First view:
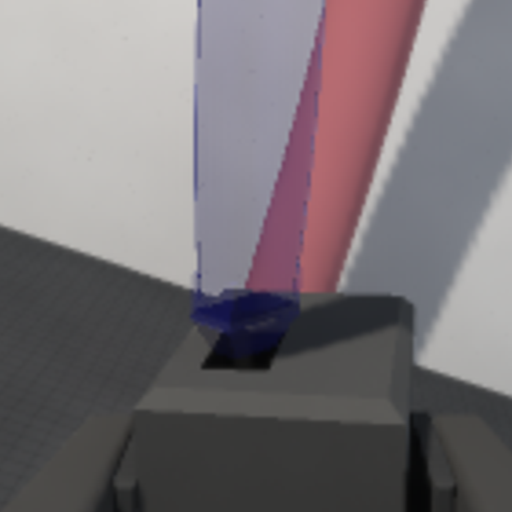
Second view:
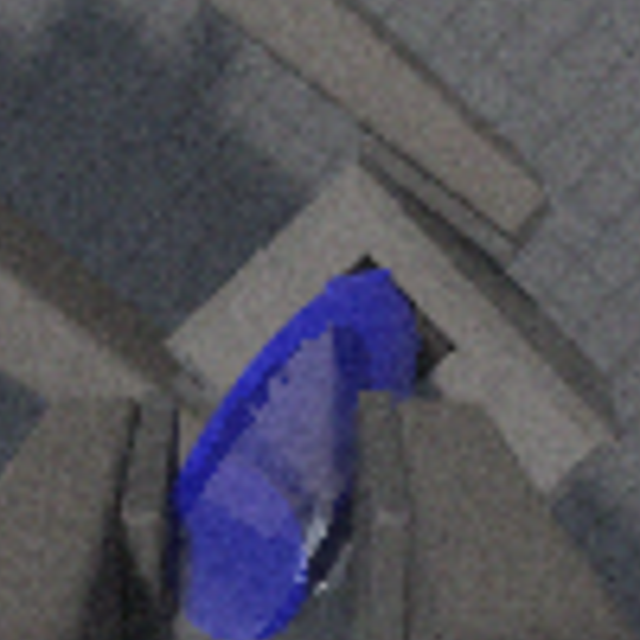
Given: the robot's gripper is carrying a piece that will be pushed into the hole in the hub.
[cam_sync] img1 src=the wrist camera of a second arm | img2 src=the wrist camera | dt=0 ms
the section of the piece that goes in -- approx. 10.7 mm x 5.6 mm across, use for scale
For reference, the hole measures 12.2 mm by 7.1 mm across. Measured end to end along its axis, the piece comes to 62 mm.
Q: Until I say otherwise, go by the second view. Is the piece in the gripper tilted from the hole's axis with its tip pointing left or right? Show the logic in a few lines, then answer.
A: Tip at (378, 320)
50 mm back along its center line: (273, 488)
If it were straight, that would be at (302, 453)
The difference has a component of 29.7 px left
At about 15.15 px/mm, that's 29.7 / 15.15 = 2.0 mm
Its back end leans asin(2.0 / 50) = 2° that way, so its tip points right
Answer: right
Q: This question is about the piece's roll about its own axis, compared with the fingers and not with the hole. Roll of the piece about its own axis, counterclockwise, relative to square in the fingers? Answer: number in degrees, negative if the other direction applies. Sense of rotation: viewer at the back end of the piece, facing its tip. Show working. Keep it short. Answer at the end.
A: Across its tip, its midline runs from (361, 323) to (394, 317)
Square in the fingers, that would run from (361, 319) to (395, 321)
So it's rolled about 13° counterclockwise
Answer: 13
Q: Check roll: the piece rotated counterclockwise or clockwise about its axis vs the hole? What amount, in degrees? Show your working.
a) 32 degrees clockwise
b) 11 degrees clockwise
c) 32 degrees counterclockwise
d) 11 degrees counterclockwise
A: Across its tip, its midline runs from (361, 323) to (394, 317)
Matched to the hole, that would run from (365, 332) to (390, 309)
So it's rolled about 32° clockwise
Answer: a
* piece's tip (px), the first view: (244, 348)
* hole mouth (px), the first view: (245, 349)
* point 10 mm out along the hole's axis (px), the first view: (243, 258)
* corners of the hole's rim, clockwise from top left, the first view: (224, 328), (286, 331), (268, 371), (199, 368)
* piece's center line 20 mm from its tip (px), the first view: (254, 163)
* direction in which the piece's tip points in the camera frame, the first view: [-0.06, 0.97, 0.22]
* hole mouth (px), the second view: (384, 324)
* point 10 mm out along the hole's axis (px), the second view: (373, 344)
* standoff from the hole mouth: 0.3 mm
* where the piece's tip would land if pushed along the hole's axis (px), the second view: (378, 320)
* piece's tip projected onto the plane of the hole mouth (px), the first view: (244, 351)
